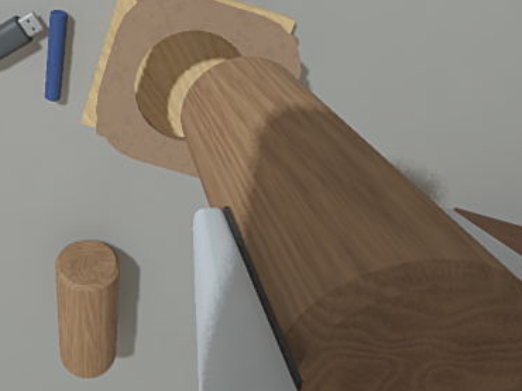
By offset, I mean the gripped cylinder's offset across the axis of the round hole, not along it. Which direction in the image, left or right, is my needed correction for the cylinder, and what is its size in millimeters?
Left, 8.2 mm
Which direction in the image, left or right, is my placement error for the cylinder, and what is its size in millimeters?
Right, 8.2 mm
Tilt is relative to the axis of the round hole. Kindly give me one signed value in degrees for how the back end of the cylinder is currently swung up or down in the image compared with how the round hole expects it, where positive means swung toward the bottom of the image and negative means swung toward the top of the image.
+9°
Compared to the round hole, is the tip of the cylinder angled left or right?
Left.
